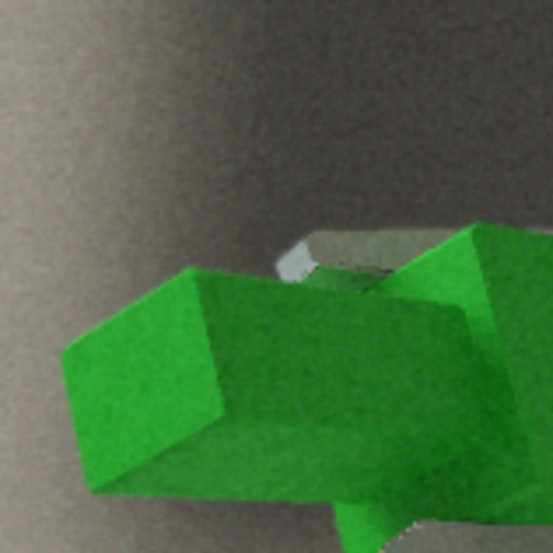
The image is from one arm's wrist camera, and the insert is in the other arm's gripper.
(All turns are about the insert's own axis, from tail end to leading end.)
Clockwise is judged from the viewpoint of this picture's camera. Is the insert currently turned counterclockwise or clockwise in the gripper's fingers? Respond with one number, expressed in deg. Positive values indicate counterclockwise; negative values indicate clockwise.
-9

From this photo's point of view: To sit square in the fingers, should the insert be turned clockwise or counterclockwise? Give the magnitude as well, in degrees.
9° counterclockwise

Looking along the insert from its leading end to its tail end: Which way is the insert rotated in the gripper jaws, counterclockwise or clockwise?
Clockwise
